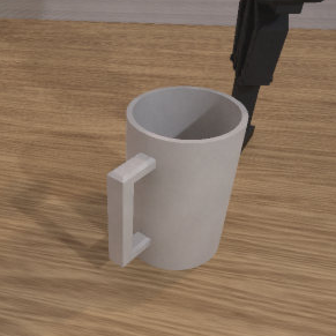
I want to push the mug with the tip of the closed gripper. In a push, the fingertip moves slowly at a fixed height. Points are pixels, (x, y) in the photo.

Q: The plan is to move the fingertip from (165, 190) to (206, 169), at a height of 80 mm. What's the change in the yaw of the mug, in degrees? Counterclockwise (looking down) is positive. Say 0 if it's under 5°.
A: 28
